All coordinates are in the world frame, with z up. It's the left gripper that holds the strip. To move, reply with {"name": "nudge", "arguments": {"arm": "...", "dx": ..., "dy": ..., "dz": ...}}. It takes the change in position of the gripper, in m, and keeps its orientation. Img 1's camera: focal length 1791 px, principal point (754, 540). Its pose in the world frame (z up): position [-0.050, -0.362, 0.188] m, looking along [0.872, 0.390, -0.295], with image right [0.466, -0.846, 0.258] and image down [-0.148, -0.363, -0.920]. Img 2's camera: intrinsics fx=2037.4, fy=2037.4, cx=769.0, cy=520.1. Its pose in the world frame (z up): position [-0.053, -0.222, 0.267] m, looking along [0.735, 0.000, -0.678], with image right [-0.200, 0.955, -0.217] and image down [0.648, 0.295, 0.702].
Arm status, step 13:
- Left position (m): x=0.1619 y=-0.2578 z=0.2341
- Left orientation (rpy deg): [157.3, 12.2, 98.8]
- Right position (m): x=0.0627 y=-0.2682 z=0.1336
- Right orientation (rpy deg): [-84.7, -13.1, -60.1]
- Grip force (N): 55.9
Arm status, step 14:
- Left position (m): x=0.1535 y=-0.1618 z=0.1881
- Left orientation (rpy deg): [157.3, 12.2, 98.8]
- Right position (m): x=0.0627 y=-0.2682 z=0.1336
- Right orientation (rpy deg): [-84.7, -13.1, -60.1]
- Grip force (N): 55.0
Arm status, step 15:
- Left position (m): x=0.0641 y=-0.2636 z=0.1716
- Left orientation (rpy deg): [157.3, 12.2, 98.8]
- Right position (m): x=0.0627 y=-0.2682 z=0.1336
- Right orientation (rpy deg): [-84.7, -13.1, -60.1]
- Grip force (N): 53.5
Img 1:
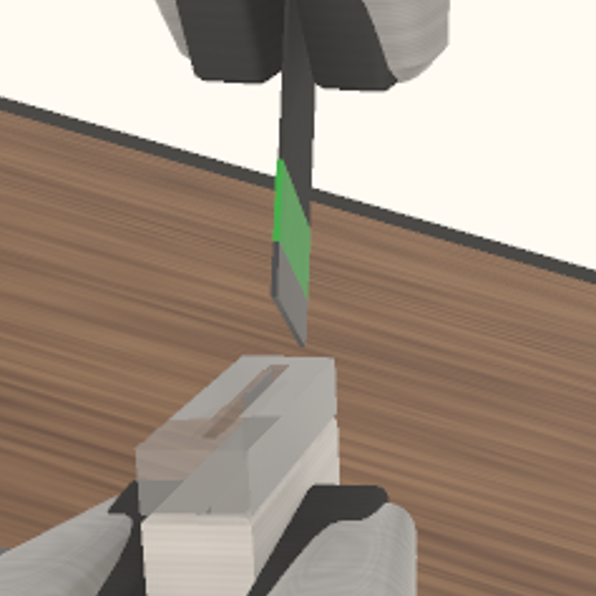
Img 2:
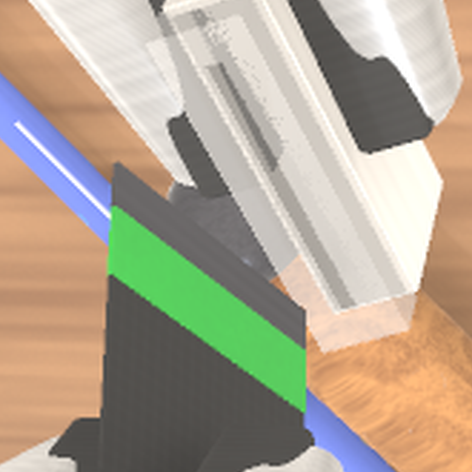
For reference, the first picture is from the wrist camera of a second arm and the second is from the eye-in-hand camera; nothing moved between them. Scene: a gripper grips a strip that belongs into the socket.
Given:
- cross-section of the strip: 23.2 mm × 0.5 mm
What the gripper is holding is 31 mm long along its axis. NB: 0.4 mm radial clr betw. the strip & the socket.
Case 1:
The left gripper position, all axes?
x=0.0641 y=-0.2636 z=0.1716
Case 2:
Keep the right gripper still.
{"name": "nudge", "arguments": {"arm": "right", "dx": 0.0000, "dy": 0.0000, "dz": 0.0000}}
